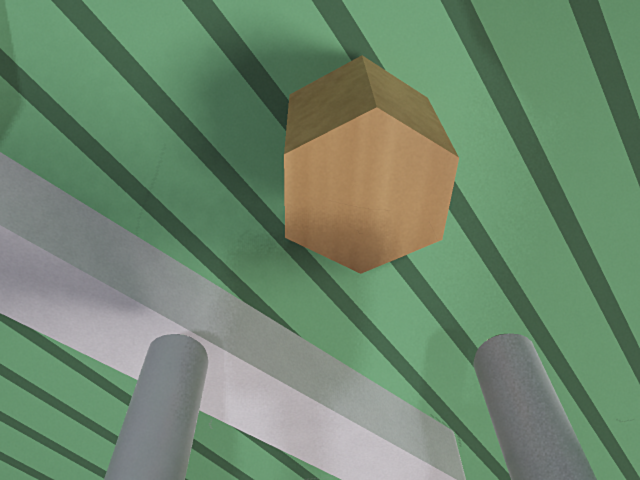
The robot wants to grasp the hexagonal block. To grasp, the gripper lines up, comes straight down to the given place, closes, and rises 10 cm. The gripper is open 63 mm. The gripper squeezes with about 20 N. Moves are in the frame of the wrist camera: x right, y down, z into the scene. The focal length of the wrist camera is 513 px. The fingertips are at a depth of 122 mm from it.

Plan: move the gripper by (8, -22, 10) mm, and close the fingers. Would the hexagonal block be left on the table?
Yes.
